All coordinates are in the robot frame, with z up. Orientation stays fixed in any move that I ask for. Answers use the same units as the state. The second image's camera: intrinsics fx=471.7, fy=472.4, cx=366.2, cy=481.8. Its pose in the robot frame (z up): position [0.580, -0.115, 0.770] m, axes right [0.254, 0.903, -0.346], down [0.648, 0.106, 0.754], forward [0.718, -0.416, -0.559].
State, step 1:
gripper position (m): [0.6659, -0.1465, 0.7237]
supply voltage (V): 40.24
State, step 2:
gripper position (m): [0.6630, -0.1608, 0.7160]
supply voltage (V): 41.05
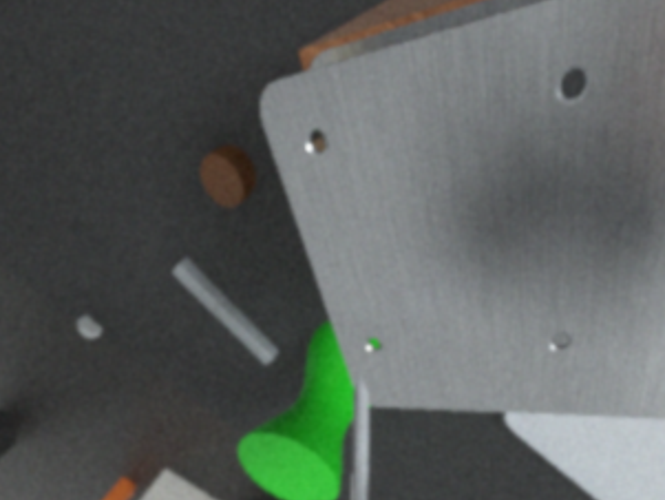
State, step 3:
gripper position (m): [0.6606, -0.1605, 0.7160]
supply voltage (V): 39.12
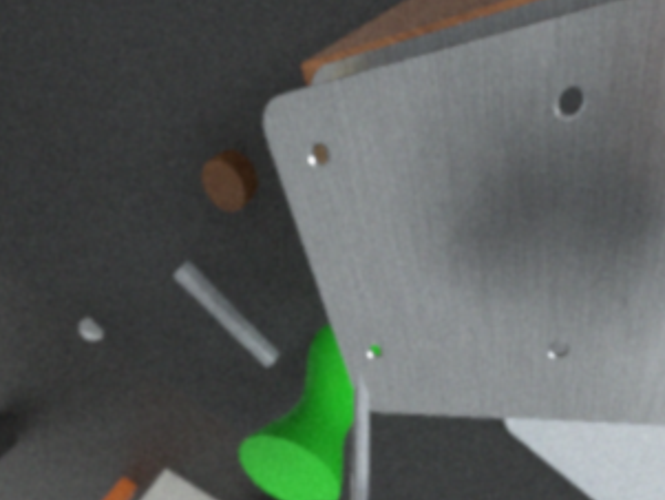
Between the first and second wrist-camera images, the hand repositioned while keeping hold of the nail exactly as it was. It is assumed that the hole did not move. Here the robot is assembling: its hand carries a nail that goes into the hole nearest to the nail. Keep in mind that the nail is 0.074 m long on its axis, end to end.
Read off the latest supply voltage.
39.12 V
